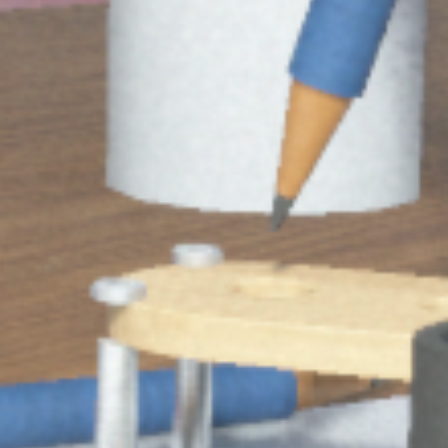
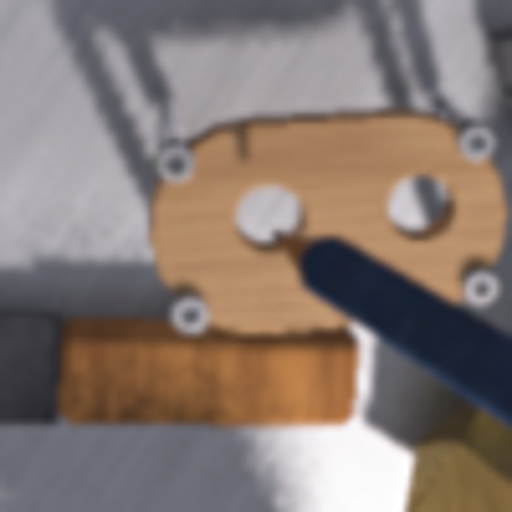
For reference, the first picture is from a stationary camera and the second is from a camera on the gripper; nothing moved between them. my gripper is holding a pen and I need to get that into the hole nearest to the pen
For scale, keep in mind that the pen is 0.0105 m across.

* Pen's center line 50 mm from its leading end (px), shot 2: x=412, y=319
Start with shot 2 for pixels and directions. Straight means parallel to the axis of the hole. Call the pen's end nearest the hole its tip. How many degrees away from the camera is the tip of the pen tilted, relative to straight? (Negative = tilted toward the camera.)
-5°
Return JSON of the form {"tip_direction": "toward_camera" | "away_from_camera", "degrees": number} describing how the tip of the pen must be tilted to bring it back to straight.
{"tip_direction": "away_from_camera", "degrees": 5}
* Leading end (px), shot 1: x=273, y=230
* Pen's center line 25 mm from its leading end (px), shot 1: x=334, y=55
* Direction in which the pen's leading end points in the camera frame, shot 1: [-0.36, 0.91, 0.21]
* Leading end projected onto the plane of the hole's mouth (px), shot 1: x=271, y=287
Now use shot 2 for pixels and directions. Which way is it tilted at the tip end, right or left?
left
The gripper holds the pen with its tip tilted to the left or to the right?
The tip is tilted to the left.
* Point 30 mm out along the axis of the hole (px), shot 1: x=280, y=63
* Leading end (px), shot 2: x=274, y=233
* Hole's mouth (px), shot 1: x=273, y=287
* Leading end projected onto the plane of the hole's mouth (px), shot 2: x=270, y=220
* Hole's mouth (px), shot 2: x=270, y=218
